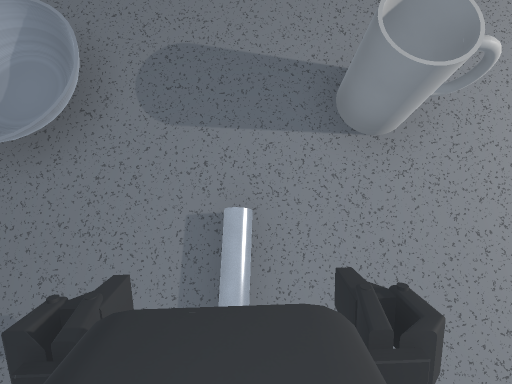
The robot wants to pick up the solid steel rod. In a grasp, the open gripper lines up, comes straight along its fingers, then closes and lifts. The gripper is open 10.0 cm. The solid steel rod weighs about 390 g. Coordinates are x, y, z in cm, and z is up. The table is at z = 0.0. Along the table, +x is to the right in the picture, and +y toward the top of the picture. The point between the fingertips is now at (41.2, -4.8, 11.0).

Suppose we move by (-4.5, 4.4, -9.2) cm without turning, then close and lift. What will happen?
A finger hits the solid steel rod on the way in.
